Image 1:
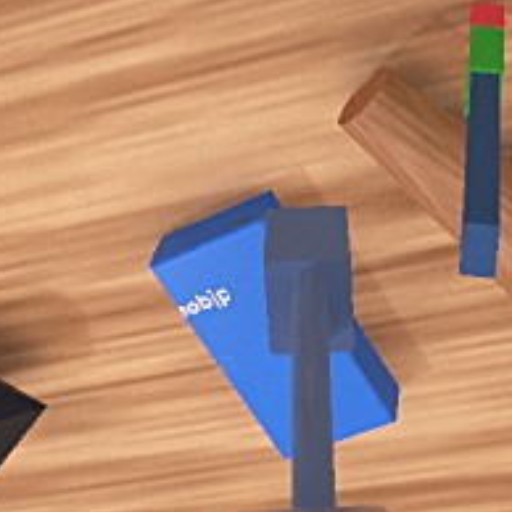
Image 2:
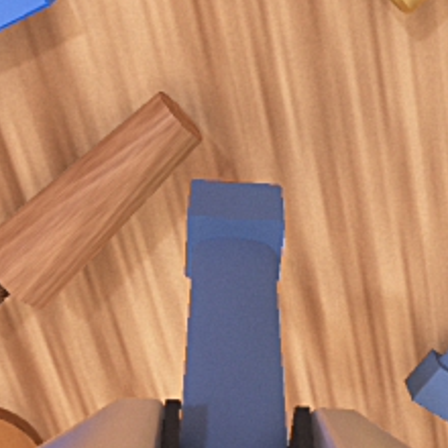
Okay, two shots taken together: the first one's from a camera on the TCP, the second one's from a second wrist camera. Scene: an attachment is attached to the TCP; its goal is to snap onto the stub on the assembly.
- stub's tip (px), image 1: x=479, y=250
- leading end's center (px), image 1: x=308, y=250
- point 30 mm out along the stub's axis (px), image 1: x=475, y=410
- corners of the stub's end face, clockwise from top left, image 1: x=463, y=222, x=500, y=226, x=495, y=278, x=459, y=274
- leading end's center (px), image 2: x=233, y=211
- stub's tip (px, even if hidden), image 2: x=227, y=335
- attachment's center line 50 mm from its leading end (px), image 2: x=233, y=416
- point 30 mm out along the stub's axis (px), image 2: x=233, y=428
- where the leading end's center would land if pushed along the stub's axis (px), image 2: x=233, y=209
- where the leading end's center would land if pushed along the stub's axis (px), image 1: x=309, y=245

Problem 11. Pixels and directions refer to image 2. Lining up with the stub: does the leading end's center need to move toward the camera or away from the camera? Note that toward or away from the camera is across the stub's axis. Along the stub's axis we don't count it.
away

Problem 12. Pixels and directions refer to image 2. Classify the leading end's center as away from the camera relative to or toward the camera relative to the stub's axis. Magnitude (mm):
toward, 23 mm

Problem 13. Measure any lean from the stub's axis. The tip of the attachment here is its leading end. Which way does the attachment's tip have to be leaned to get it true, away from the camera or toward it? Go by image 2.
Away

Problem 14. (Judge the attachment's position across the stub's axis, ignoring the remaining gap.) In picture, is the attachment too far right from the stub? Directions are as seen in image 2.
Yes

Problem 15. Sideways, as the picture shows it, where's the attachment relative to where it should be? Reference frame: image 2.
Too far right

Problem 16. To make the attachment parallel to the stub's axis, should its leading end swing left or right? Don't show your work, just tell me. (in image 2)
left

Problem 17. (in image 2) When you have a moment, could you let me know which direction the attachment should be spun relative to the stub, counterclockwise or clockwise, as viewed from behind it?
Clockwise

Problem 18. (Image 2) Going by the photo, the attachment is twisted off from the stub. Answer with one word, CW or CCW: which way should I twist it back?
CW
